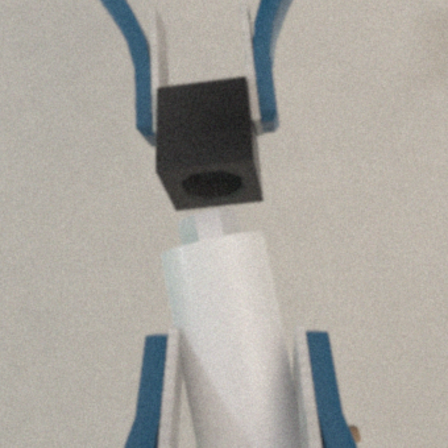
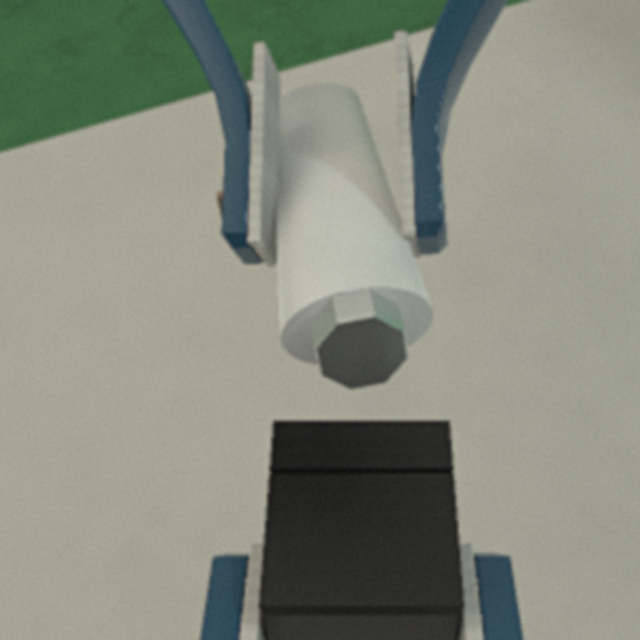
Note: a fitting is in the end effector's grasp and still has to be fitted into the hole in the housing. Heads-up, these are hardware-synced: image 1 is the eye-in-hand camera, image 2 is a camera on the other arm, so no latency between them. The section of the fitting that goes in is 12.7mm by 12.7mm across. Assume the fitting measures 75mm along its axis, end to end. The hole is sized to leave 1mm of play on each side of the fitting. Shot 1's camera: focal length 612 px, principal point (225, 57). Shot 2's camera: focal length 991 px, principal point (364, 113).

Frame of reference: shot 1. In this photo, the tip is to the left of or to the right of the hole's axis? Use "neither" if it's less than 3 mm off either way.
neither
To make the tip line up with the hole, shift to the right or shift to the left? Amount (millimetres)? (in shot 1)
1.5 mm right
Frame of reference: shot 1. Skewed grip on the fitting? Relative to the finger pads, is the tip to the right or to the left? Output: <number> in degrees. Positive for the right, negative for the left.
-11
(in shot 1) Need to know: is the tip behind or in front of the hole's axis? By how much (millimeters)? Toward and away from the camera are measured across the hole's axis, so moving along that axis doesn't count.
9.5 mm in front
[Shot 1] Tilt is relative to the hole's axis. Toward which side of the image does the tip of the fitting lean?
Left
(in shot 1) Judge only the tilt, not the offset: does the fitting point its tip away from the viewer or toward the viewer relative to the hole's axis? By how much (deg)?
12° toward
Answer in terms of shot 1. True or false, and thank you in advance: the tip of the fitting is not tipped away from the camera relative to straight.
True
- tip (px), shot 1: (206, 217)
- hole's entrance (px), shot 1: (212, 187)
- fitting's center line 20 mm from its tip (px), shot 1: (226, 314)
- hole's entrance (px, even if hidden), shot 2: (361, 468)
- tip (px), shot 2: (362, 353)
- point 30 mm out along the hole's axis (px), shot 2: (361, 295)
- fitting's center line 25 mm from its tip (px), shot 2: (342, 250)
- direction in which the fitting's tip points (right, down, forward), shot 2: [0.13, 0.45, -0.88]
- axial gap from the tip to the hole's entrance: 11.6 mm
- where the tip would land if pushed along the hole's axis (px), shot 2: (362, 428)
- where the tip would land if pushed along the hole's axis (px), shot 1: (205, 169)
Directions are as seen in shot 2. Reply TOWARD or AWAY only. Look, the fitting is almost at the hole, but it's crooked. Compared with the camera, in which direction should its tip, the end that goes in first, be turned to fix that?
AWAY
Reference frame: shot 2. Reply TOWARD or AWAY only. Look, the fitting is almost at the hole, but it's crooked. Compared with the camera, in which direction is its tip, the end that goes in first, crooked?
TOWARD
